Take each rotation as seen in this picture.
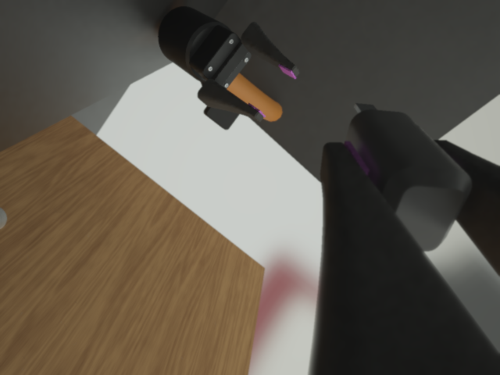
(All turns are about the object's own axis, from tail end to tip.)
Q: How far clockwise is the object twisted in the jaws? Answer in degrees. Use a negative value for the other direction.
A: 6

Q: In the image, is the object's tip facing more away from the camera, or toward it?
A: away
